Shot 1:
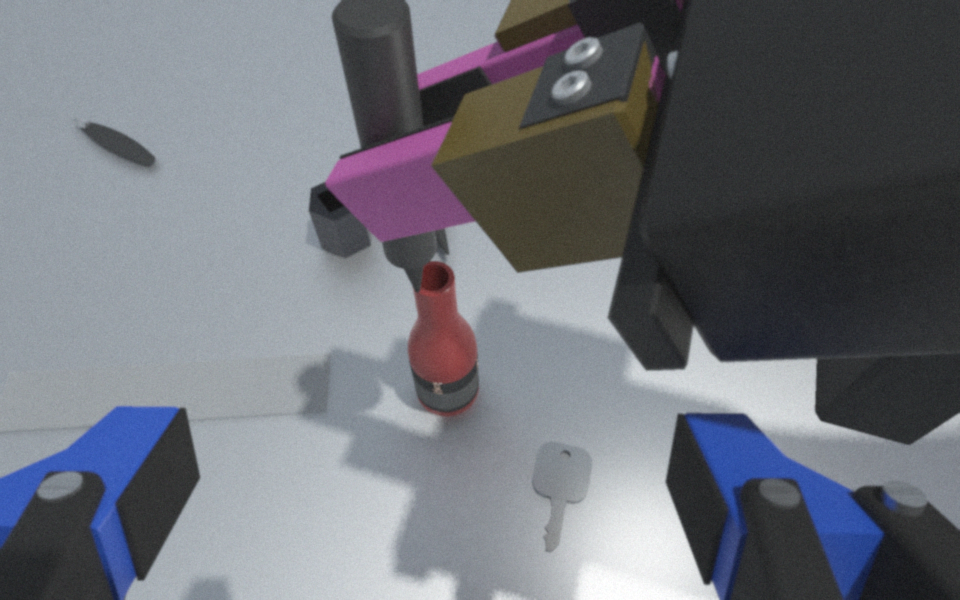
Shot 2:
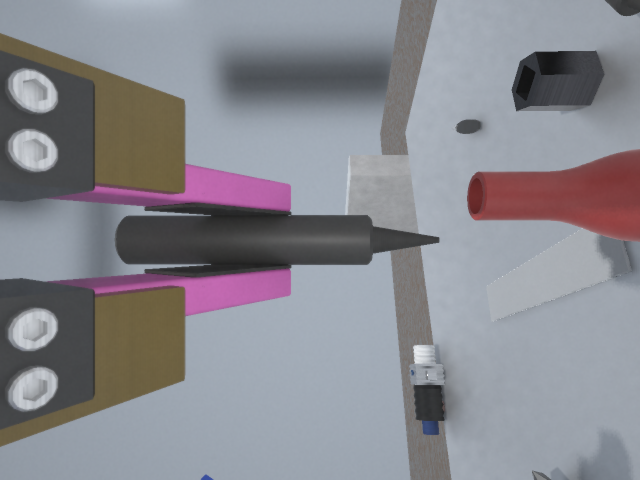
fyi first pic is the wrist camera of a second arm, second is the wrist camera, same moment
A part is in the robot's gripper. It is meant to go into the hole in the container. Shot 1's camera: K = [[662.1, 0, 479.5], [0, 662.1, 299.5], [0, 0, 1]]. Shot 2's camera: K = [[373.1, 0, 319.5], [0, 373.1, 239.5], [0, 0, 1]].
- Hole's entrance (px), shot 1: [432, 277]
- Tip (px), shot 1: [417, 290]
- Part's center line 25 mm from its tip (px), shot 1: [408, 236]
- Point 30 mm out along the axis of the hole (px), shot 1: [424, 214]
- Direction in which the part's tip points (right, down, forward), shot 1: [0.02, 0.55, 0.84]
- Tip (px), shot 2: [438, 239]
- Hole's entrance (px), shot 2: [475, 196]
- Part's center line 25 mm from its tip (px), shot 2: [350, 239]
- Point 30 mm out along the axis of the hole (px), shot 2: [369, 196]
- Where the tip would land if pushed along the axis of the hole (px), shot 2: [476, 239]
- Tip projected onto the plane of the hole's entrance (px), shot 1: [420, 309]
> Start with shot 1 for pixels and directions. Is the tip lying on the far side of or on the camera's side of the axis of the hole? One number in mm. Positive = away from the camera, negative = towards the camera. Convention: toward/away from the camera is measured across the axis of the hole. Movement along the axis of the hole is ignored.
-11.3
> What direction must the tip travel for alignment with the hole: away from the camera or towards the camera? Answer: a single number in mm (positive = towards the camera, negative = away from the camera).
-11.3
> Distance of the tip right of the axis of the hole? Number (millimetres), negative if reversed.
-5.2
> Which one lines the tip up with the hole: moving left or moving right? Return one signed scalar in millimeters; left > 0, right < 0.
-5.2
